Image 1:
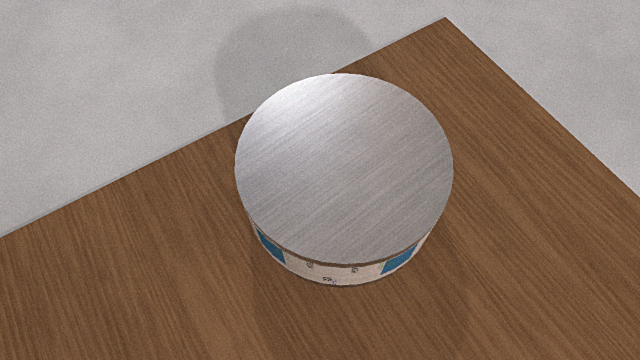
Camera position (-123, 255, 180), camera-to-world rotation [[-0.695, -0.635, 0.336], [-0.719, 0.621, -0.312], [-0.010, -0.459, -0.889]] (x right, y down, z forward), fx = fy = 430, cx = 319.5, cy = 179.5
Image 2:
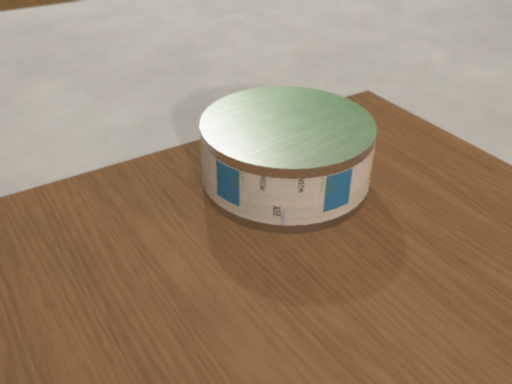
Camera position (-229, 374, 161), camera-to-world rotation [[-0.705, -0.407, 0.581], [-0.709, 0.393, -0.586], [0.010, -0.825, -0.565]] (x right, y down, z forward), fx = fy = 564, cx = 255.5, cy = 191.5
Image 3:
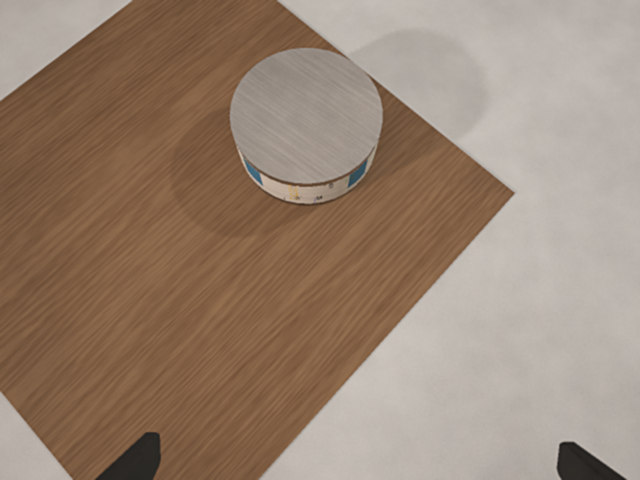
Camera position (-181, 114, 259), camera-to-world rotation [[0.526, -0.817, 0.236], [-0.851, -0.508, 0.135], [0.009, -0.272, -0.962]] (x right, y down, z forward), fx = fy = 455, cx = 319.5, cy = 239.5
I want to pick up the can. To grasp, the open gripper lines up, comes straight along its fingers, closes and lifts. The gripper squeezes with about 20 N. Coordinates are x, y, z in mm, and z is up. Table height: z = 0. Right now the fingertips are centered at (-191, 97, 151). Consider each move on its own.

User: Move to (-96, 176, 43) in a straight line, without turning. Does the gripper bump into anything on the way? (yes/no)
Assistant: no

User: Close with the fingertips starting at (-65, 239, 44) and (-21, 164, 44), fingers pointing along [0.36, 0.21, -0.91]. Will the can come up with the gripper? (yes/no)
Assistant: no
